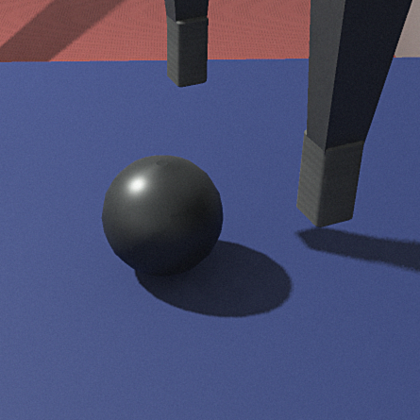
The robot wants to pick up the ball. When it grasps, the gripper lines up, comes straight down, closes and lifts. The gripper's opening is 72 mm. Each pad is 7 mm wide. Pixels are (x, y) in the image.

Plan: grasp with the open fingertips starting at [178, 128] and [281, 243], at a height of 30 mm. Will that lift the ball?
No.
